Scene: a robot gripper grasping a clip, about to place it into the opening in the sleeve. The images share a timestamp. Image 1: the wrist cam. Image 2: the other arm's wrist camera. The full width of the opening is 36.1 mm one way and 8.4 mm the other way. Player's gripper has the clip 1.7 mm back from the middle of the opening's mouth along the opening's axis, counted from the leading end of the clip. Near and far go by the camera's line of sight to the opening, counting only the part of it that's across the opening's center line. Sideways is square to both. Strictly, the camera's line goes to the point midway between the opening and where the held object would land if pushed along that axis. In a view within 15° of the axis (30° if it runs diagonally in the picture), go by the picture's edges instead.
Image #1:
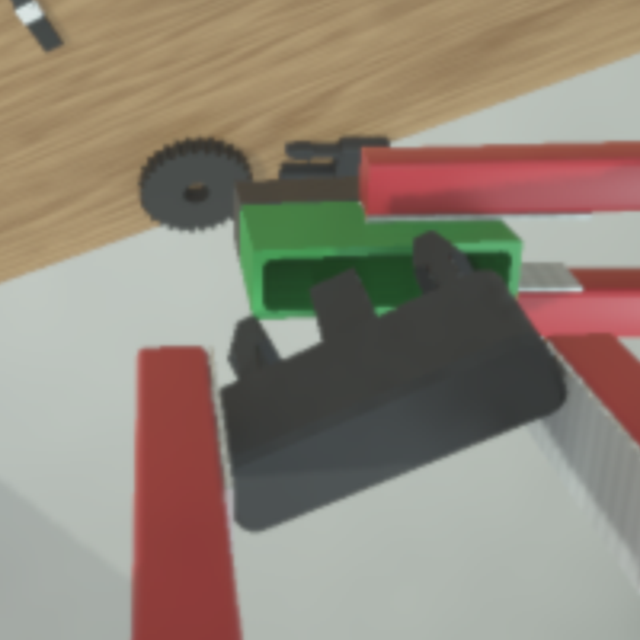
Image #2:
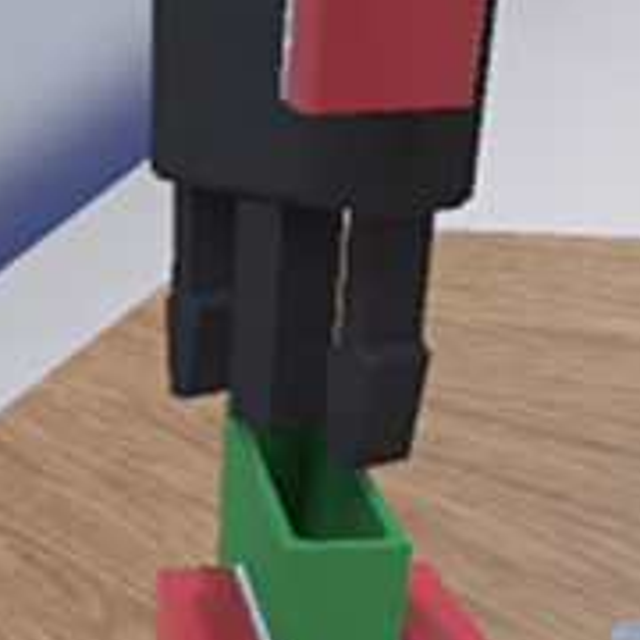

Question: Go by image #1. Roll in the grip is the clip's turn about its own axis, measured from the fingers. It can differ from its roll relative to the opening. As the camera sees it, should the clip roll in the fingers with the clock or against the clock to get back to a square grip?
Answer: with the clock
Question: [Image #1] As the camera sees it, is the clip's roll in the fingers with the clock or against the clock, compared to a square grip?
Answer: against the clock
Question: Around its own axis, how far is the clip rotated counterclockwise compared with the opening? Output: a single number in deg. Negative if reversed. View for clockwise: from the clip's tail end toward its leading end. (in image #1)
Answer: +27
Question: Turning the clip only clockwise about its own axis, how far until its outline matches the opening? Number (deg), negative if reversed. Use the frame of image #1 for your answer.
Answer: +27
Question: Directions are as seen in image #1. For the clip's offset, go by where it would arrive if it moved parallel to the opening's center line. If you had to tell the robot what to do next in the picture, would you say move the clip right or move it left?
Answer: I'd say move it right.
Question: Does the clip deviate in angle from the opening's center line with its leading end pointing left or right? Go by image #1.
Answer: Right
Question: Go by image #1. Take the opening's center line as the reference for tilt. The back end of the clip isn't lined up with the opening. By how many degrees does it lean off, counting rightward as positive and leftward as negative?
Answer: -3°
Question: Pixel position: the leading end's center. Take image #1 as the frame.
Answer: (341, 297)
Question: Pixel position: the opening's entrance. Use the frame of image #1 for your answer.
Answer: (385, 281)
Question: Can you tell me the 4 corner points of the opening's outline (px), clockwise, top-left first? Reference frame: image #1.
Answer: (262, 259), (513, 249), (507, 303), (261, 311)
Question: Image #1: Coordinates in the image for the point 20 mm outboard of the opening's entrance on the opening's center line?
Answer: (415, 332)
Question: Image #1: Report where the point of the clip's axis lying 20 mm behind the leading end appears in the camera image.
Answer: (357, 351)
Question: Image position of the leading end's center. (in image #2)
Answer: (278, 422)
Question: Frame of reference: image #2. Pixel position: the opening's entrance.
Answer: (305, 461)
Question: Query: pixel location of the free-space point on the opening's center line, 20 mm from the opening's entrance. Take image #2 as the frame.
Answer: (322, 261)
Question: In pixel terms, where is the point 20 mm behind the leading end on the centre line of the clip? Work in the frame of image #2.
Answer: (289, 225)
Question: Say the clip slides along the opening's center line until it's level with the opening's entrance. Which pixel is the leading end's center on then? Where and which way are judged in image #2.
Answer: (276, 438)
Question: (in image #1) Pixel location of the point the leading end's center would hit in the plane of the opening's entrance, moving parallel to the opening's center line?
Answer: (340, 293)
